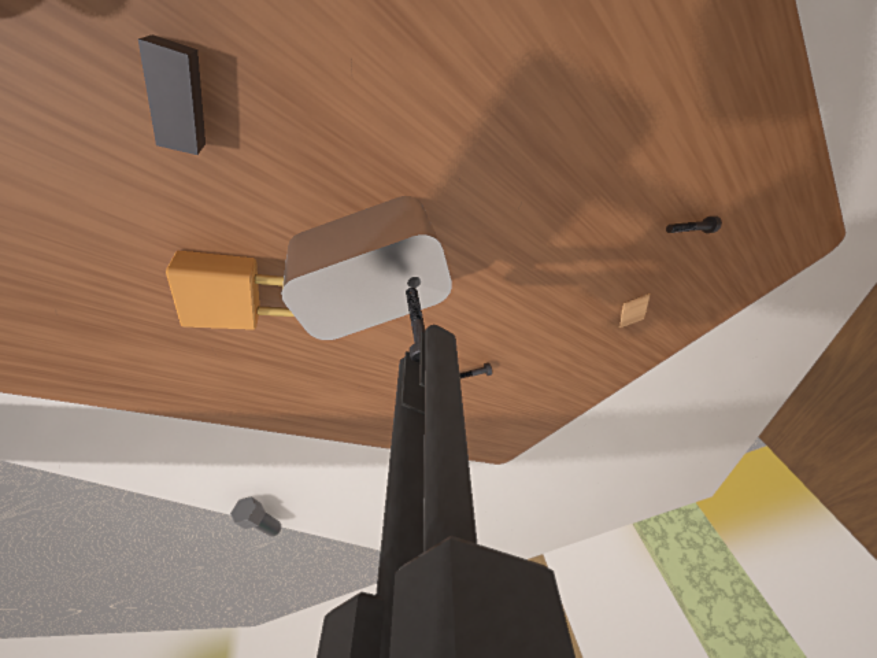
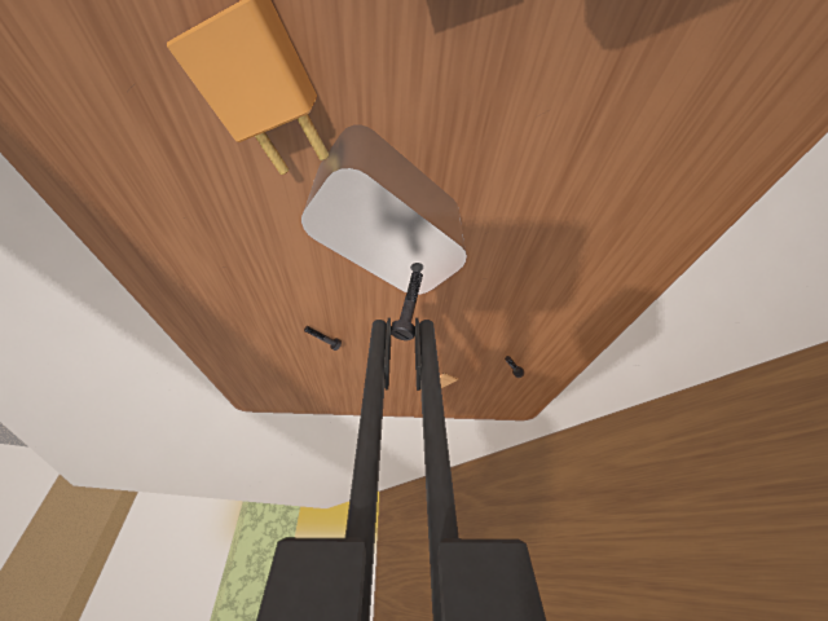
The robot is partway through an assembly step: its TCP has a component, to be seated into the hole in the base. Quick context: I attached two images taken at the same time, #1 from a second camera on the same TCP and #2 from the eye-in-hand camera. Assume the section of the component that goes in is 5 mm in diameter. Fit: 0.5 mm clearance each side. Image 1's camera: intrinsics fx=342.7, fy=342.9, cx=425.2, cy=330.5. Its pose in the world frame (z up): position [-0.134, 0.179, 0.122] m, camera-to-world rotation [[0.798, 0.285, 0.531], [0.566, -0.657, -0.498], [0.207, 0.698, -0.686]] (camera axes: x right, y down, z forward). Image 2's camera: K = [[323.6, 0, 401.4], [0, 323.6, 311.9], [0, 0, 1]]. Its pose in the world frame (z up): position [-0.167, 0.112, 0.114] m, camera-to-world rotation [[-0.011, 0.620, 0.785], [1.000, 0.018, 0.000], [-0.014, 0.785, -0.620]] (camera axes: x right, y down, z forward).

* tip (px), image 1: (411, 290)
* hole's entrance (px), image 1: (414, 282)
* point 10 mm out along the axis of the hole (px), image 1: (418, 297)
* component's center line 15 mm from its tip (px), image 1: (417, 322)
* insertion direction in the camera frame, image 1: [-0.21, -0.70, 0.69]
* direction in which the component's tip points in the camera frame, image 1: [-0.17, -0.84, 0.51]
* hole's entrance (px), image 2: (417, 267)
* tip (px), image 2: (417, 274)
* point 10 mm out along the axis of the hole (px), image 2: (417, 284)
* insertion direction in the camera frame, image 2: [0.01, -0.78, 0.62]
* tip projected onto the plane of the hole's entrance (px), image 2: (417, 262)
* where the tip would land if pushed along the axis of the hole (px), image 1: (408, 280)
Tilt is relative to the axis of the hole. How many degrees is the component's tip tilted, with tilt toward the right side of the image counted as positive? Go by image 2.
12°
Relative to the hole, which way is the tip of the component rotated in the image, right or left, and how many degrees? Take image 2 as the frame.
Right, 12 degrees
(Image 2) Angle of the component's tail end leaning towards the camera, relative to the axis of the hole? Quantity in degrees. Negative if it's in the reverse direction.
-5
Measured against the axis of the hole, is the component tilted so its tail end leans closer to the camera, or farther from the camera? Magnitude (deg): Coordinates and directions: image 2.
5 degrees farther
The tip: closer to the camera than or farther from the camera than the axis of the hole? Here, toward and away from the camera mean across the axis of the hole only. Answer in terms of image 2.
closer
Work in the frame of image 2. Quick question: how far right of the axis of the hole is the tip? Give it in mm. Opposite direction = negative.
0.1
